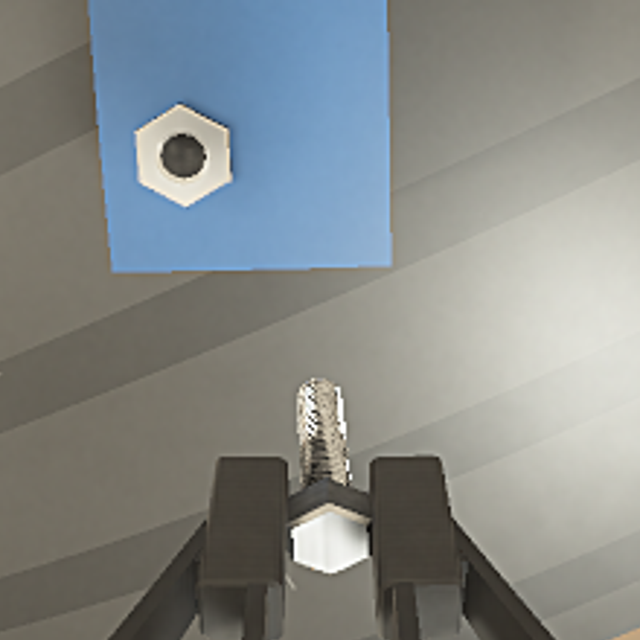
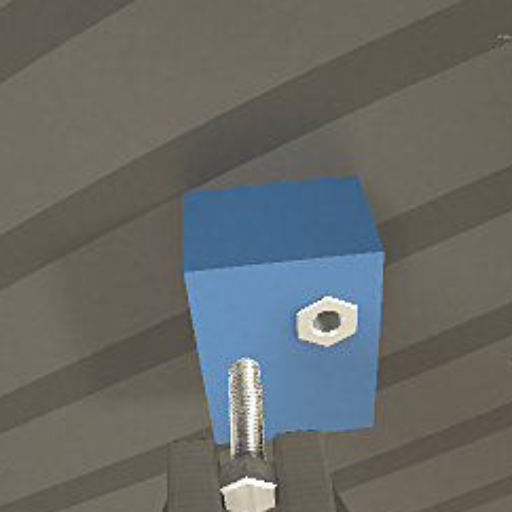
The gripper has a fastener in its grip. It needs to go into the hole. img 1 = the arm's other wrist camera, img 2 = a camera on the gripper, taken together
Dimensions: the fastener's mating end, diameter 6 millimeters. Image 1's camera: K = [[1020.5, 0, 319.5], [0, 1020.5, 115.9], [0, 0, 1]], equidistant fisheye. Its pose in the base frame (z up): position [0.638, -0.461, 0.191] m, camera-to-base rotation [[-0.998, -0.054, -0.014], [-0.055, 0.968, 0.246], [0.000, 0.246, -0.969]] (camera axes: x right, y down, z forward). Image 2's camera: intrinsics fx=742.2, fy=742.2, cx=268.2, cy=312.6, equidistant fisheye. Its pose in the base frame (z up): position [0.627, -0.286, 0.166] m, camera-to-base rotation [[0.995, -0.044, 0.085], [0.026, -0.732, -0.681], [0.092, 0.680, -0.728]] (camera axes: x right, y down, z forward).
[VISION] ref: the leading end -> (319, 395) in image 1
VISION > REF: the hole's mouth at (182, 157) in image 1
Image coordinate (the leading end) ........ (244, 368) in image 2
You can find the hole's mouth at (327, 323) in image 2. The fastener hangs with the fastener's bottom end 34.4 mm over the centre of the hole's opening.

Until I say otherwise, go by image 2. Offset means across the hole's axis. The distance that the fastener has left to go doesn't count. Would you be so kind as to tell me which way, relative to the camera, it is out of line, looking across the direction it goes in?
Toward the camera
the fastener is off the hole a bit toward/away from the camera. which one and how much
toward, 25.8 mm
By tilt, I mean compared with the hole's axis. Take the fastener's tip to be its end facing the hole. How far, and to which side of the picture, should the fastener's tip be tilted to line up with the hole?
2° to the left
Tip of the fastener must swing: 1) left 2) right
1
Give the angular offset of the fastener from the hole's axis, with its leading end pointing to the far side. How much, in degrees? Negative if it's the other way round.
+3
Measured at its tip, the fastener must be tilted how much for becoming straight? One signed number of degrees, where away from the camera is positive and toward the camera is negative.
-3°
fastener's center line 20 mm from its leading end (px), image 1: (325, 484)
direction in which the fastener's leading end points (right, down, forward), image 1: [-0.04, -0.29, 0.96]
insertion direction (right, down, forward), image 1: [0.00, -0.25, 0.97]
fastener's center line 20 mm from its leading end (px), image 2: (247, 449)
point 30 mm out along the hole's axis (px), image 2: (347, 416)
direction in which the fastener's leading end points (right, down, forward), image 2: [-0.05, -0.65, 0.76]
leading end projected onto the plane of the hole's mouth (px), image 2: (234, 256)
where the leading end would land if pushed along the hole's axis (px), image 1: (319, 293)
